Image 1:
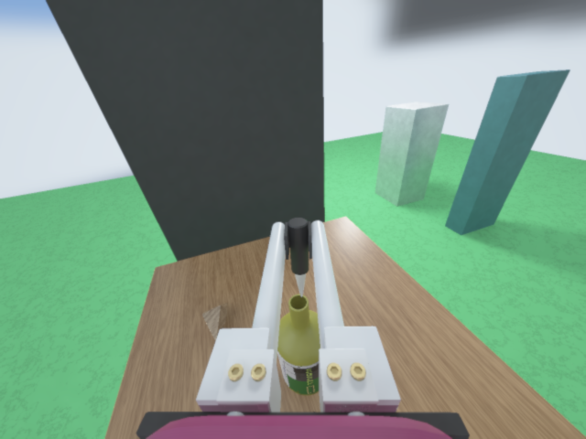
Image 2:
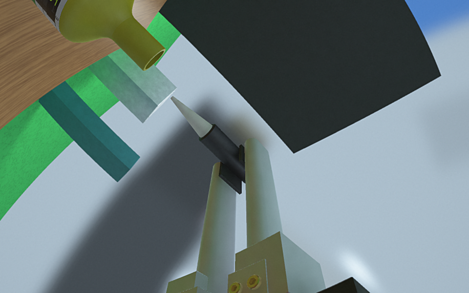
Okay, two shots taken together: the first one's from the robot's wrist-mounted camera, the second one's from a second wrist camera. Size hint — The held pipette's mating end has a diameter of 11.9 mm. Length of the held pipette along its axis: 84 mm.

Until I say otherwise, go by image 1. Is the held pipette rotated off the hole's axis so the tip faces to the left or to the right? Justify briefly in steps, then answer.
Tip at (301, 295)
50 mm back along its center line: (299, 255)
If it were straight, that would be at (297, 258)
The difference has a component of 1.8 px to the right
At about 1.15 px/mm, that's 1.8 / 1.15 = 1.6 mm
Its rear end leans asin(1.6 / 50) = 2° that way, so its tip points to the left
Answer: left
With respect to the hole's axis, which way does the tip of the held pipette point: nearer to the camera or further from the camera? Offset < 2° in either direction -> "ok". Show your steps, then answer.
Tip at (301, 295)
50 mm back along its center line: (299, 255)
If it were straight, that would be at (297, 258)
The difference has a component of 2.3 px further from the camera
At about 0.78 px/mm, that's 2.3 / 0.78 = 2.9 mm
Its rear end leans asin(2.9 / 50) = 3° that way, so its tip points nearer to the camera
Answer: nearer
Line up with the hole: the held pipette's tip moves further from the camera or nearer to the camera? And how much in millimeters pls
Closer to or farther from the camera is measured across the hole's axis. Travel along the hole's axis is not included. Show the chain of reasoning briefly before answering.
Image 1: tip at (301, 295), hole at (298, 302)
Image 2: tip at (171, 97), hole at (154, 59)
Let g be the gap along the axis, d the offset away from image 1's camera, and s the offset to the right in image 1
s ≈ 4.1 mm
In image 1 it looks 5.7 mm out along the axis: 0.6 g + 0.8 d - 0.01 s = 5.7
In image 2 it looks 25.8 mm out along the axis: 0.98 g + 0.17 d + 0.08 s = 25.8
Solving: g = 28.4 mm, d = -14.2 mm
Answer: 14.2 mm further
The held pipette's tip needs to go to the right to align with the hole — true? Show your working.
Tip at (301, 295), hole at (298, 302)
Gap along the axis ≈ 28.4 mm
Pushed straight in, it lands at (303, 313)
Its miss has a component of 3.7 px to the right
Scale that way ≈ 0.92 px/mm
Offset = 3.7 / 0.92 = 4.0 mm
Answer: no
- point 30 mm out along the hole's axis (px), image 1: (296, 283)
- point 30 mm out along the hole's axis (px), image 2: (183, 88)
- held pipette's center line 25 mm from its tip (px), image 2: (197, 122)
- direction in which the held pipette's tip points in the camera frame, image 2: [-0.66, -0.66, -0.35]
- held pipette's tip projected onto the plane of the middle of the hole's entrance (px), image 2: (142, 68)
